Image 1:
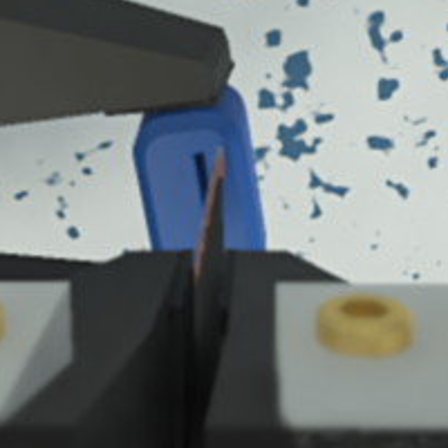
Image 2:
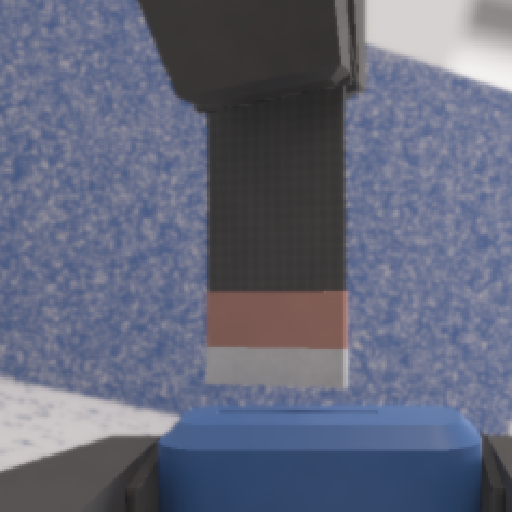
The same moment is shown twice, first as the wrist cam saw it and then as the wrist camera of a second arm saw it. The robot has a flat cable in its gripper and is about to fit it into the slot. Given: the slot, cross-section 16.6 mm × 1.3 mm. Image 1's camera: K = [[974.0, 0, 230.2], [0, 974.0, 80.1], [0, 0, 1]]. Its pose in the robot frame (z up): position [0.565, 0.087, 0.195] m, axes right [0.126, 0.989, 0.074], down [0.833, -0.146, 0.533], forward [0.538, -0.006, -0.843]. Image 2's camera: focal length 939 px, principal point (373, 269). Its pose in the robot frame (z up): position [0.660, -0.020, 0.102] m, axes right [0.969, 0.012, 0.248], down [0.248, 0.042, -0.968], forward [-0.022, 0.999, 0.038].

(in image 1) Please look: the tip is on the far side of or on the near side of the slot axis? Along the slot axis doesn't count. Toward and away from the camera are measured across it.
Near side
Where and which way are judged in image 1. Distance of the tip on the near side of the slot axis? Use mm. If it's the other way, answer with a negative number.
+2.5
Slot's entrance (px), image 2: (297, 411)
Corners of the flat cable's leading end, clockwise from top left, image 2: (206, 383), (210, 382), (347, 387), (344, 388)
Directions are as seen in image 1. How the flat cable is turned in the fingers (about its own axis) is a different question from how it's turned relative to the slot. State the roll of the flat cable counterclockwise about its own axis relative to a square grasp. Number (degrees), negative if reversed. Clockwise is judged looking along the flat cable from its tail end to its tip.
-11.9
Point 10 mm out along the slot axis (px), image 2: (297, 317)
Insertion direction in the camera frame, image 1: [0.03, -0.32, 0.95]
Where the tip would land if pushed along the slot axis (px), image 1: (209, 192)
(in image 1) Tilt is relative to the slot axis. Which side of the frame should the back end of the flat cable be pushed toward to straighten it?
Left
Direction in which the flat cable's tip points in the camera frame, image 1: [-0.02, -0.31, 0.95]
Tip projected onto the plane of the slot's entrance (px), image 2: (275, 410)
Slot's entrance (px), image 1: (207, 208)
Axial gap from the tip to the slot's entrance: 2.7 mm
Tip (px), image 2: (275, 385)
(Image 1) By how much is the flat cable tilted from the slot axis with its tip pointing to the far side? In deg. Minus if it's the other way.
+1.1
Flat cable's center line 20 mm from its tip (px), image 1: (207, 272)
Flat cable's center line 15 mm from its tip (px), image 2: (275, 244)
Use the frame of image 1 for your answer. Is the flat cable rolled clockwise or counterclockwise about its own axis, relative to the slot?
Clockwise
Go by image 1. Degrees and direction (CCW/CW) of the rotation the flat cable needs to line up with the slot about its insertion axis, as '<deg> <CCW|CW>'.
19.8 CCW
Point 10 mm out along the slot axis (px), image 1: (203, 241)
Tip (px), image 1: (208, 200)
